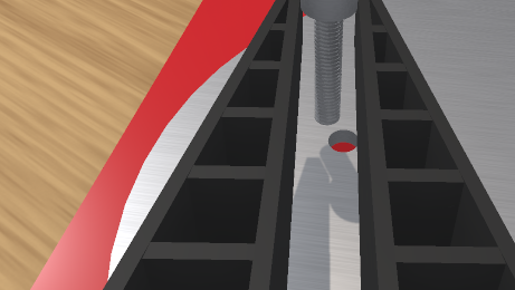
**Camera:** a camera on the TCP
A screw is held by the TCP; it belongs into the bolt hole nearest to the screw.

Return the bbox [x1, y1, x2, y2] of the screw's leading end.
[314, 108, 339, 125]
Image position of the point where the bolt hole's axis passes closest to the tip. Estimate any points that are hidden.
[343, 114]
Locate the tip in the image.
[327, 116]
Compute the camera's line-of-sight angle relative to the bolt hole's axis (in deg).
44°
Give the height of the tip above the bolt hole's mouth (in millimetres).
8.6 mm
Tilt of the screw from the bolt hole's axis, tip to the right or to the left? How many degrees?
left, 2°
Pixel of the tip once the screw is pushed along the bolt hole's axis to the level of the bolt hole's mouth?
[327, 143]
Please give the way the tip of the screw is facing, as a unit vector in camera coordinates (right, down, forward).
[-0.02, 0.80, 0.59]
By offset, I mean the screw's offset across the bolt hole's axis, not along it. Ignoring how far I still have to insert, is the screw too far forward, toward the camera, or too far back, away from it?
It's too far forward.
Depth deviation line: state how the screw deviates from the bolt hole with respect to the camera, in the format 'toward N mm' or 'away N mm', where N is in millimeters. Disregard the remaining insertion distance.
toward 0.7 mm
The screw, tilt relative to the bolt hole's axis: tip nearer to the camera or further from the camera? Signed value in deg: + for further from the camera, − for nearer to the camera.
0
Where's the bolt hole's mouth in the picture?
[343, 140]
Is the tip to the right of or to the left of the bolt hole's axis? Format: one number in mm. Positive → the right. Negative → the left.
-3.7
